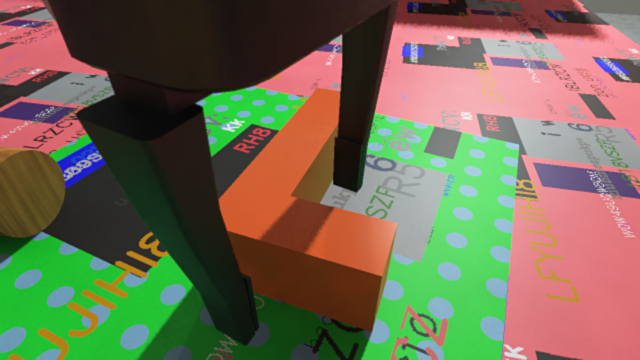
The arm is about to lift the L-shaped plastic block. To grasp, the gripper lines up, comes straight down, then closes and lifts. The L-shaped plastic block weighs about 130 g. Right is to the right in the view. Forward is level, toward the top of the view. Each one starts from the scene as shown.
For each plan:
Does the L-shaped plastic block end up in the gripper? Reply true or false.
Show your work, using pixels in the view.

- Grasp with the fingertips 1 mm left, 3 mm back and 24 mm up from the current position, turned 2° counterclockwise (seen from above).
Open fingertips: (233, 283) and (342, 149)
Their height above the table: 42 mm
Way in: clear.
Between the pads: nothing. They close 8 mm short of it.
Answer: false

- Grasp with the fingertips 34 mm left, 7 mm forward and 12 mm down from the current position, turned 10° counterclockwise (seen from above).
Open fingertips: (174, 325) and (265, 193)
Their height above the table: 6 mm
Way in: a finger hits the L-shaped plastic block at (264, 148).
Answer: false
